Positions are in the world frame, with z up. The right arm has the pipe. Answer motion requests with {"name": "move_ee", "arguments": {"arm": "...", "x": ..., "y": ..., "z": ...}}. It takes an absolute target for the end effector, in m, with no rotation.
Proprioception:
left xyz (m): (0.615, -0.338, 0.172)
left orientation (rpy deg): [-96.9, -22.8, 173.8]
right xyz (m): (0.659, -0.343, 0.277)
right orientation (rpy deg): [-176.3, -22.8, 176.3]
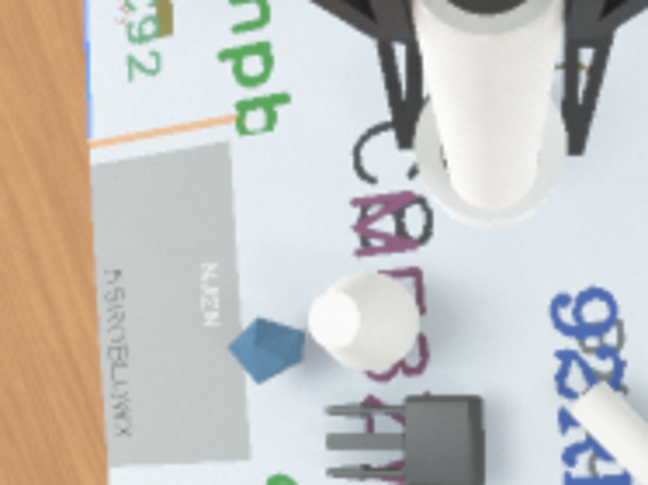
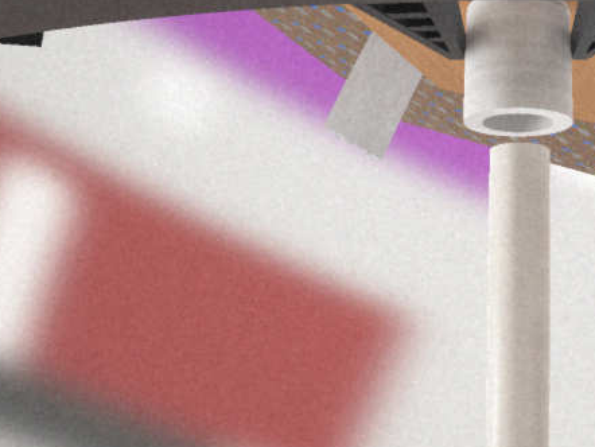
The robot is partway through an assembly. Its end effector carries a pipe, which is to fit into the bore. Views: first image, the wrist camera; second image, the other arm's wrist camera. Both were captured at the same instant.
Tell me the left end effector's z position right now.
0.172 m
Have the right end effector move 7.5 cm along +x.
{"name": "move_ee", "arguments": {"arm": "right", "x": 0.734, "y": -0.343, "z": 0.277}}
